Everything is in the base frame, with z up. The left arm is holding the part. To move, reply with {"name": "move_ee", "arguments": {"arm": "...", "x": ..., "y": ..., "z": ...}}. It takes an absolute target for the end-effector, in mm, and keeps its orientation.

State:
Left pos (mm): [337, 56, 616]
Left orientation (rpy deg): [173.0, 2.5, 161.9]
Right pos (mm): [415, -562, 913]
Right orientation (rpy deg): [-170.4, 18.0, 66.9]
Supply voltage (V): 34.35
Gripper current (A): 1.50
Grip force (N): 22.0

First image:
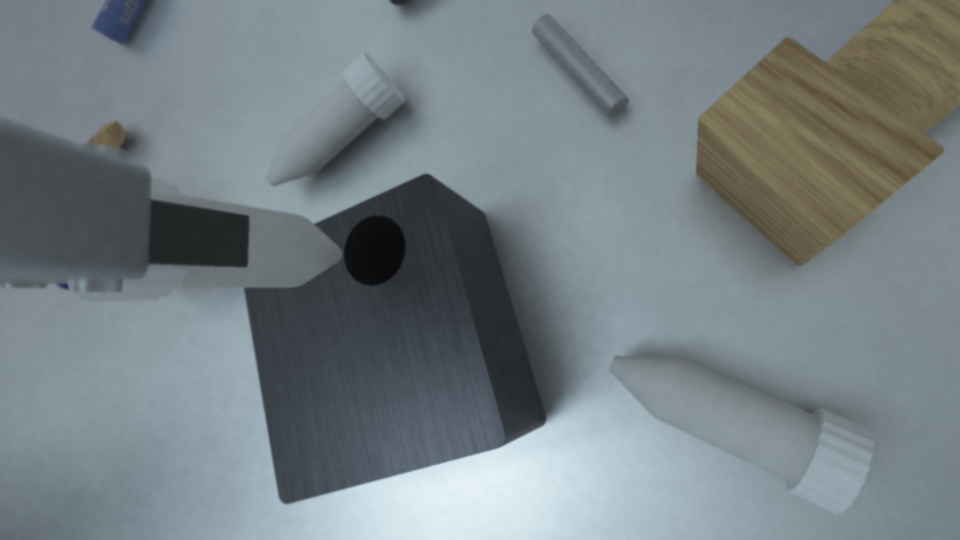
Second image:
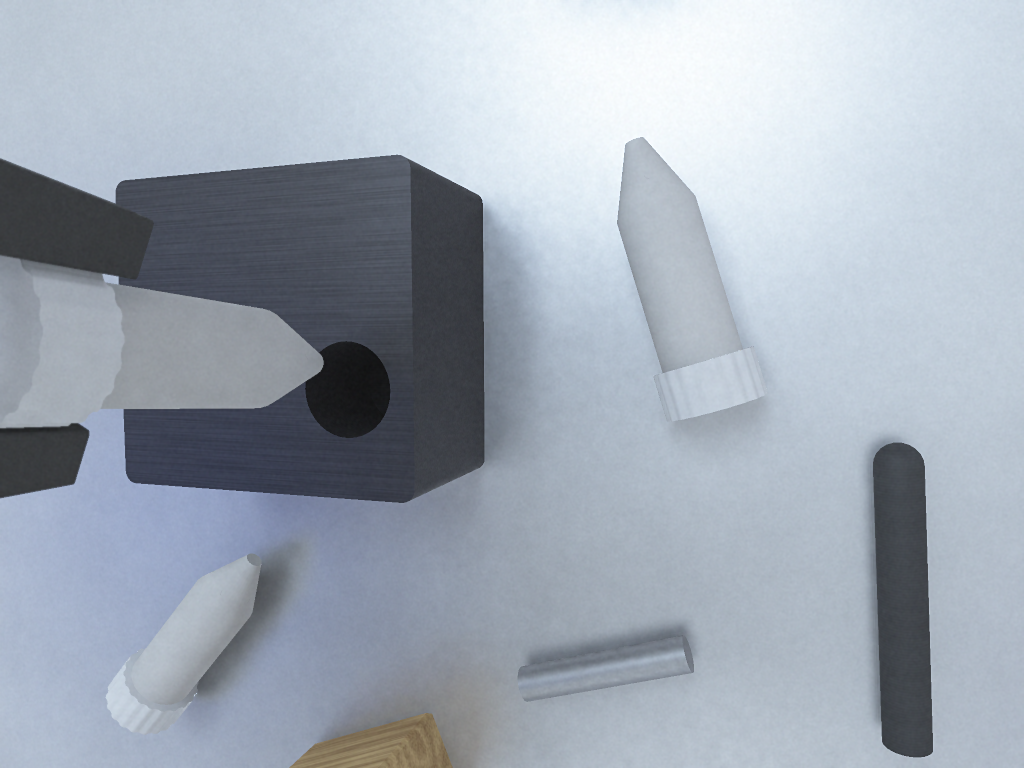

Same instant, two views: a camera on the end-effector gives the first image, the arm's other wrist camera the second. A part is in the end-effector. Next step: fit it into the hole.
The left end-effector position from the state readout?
[337, 56, 616]

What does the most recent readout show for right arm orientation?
[-170.4, 18.0, 66.9]
